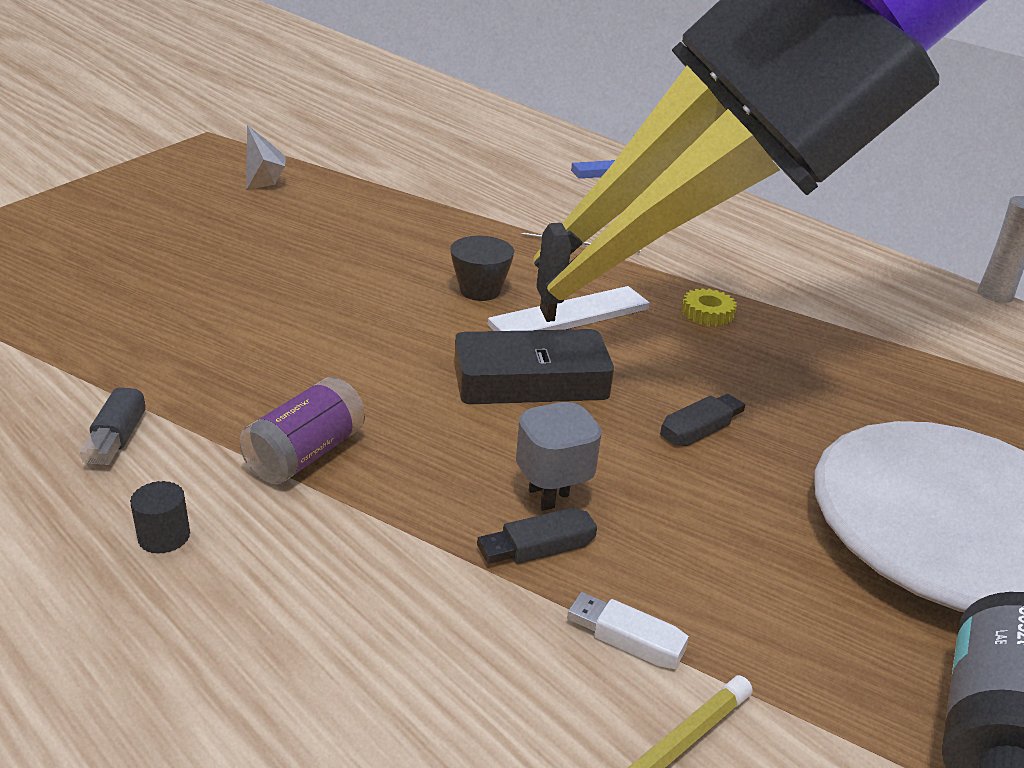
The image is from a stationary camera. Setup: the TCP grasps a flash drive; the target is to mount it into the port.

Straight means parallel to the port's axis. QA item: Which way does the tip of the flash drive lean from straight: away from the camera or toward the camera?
The tip leans 7° away from the camera.

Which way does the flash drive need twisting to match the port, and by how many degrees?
Clockwise, 7°
